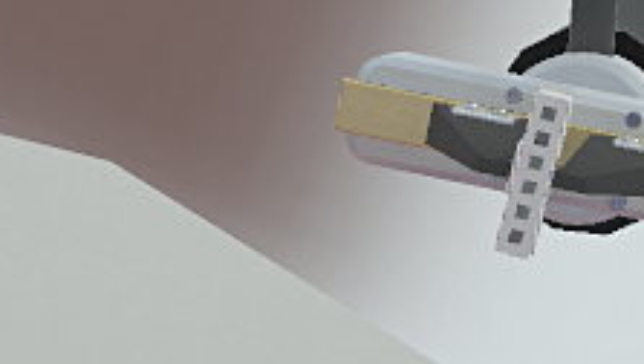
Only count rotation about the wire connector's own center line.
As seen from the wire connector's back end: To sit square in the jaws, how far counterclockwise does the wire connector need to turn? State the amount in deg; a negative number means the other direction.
-4

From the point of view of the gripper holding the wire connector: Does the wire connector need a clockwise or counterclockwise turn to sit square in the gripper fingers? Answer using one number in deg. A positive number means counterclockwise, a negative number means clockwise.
-4

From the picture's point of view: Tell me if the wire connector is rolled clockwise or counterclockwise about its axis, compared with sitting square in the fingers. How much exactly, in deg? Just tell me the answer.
Clockwise, 4°

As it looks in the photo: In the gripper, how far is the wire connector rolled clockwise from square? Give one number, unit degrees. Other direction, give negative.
4
